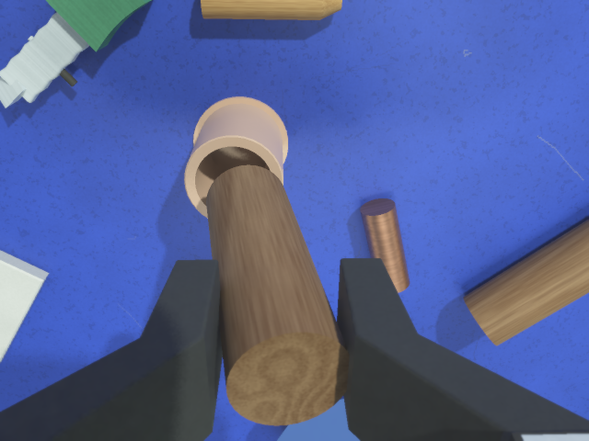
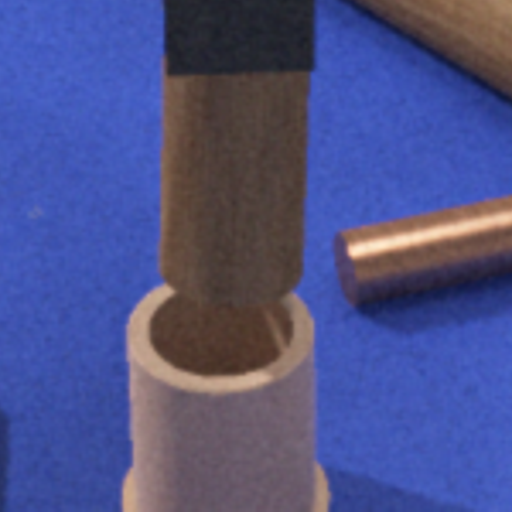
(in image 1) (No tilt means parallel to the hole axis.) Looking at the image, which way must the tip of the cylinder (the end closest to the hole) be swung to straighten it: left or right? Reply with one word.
right
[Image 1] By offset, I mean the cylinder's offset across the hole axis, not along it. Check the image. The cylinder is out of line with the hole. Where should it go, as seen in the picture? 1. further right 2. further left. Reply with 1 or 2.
2
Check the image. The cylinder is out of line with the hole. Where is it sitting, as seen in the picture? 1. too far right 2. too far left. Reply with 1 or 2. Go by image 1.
1
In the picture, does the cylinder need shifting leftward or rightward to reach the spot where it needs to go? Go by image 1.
It needs shifting leftward.
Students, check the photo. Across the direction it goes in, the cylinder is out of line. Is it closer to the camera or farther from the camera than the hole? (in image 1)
Farther
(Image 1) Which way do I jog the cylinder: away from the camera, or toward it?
toward
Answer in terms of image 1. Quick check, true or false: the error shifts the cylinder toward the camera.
False
